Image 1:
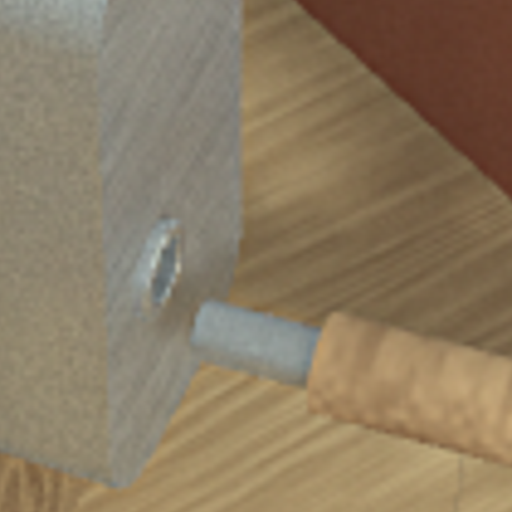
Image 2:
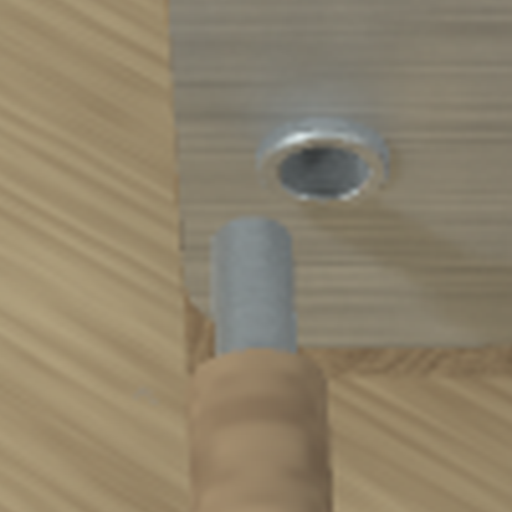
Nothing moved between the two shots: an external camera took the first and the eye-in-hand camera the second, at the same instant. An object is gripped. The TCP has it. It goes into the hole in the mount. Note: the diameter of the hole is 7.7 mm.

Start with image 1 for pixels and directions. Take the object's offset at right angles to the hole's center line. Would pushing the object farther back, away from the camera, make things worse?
No
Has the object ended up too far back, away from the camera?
No
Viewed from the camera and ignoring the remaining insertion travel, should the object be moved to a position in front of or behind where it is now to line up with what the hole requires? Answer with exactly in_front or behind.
behind
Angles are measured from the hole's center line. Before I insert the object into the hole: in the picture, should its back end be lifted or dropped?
Dropped
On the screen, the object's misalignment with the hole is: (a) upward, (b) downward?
(b) downward
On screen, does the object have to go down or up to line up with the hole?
Up
